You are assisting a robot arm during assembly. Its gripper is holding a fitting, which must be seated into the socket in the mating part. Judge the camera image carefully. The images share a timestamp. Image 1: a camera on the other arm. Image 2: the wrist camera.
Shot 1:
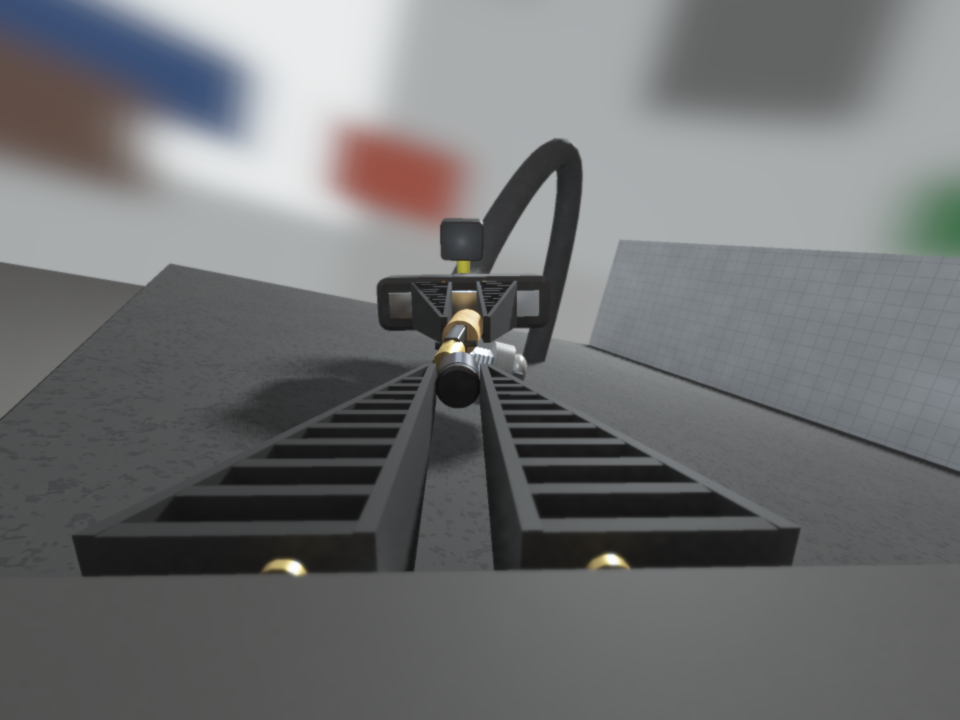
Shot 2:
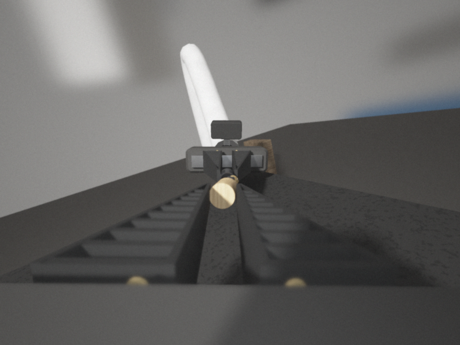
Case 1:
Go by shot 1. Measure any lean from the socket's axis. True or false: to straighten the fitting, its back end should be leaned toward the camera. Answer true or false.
false
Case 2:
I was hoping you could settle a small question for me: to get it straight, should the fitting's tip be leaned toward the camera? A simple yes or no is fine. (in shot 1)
Yes
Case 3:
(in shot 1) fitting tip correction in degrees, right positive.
8
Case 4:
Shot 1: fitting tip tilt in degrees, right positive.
-8
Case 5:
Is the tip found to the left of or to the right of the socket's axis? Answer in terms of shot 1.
left
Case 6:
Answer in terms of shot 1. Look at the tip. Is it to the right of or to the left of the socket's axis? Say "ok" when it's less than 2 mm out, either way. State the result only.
left
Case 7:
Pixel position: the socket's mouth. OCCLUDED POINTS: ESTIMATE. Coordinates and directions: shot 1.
(458, 370)
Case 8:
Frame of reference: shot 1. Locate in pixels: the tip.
(445, 364)
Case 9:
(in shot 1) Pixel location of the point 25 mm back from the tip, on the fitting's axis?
(454, 347)
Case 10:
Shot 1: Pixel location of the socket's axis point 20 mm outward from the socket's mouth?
(458, 358)
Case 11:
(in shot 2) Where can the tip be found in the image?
(232, 180)
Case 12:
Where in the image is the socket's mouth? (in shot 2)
(227, 179)
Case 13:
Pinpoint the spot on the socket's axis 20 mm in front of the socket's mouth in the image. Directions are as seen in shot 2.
(227, 183)
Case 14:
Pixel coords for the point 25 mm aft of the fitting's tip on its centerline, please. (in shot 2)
(229, 185)
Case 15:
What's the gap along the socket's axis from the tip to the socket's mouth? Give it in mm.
9.0 mm
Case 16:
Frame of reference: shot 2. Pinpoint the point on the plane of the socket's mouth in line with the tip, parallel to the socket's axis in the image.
(232, 178)
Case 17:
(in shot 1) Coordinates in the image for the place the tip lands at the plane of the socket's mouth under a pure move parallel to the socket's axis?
(444, 369)
